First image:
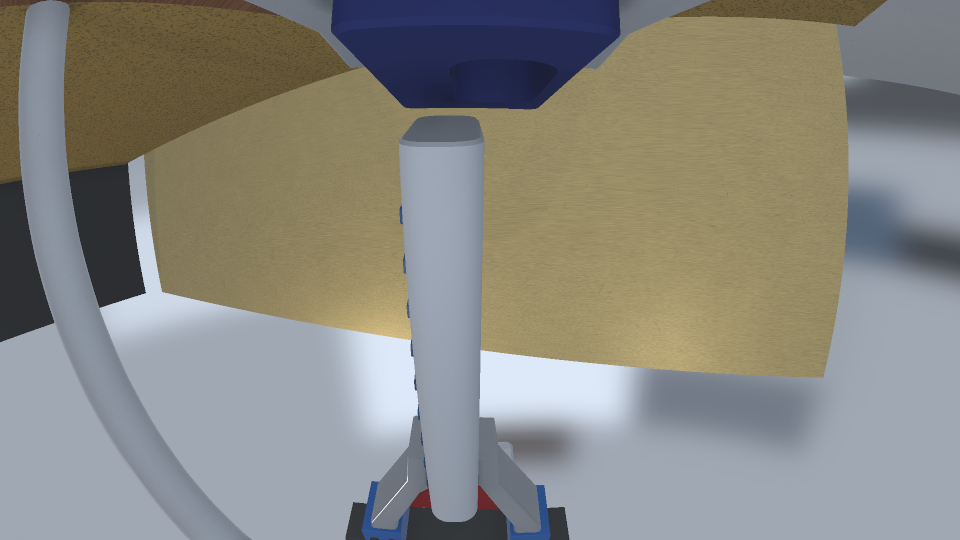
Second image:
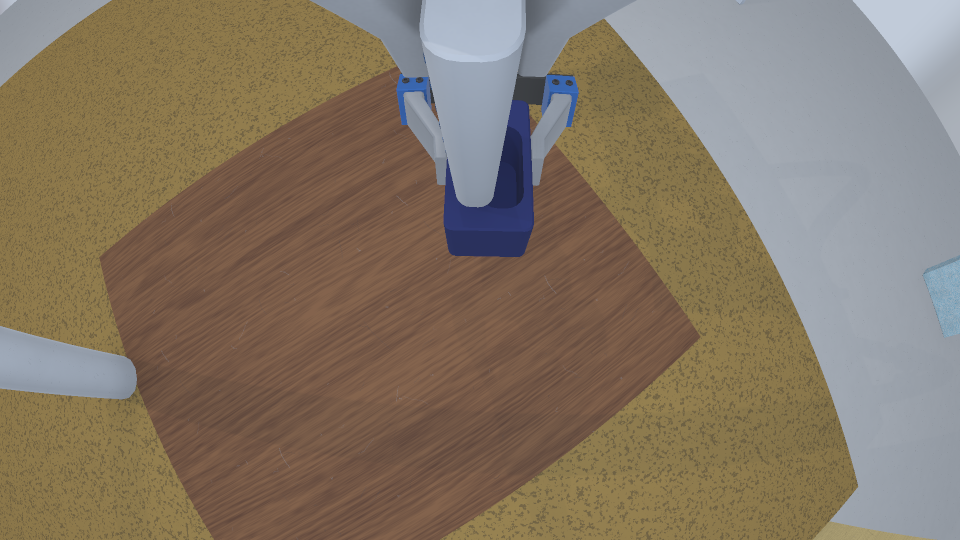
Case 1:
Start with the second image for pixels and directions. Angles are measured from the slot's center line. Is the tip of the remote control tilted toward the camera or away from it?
away
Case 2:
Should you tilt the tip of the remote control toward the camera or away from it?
toward
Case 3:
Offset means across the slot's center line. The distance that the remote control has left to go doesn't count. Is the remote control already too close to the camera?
Yes
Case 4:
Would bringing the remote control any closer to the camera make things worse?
Yes
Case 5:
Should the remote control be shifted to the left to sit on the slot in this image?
No
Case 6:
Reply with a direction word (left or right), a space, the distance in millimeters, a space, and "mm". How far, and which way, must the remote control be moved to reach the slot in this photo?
right 11.7 mm
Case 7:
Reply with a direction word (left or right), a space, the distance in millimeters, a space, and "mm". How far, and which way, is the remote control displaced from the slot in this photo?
left 11.7 mm
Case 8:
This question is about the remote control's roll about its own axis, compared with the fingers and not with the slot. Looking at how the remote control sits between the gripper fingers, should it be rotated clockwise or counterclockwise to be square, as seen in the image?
Counterclockwise
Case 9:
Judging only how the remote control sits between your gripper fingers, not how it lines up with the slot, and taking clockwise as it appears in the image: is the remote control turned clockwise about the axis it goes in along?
Yes
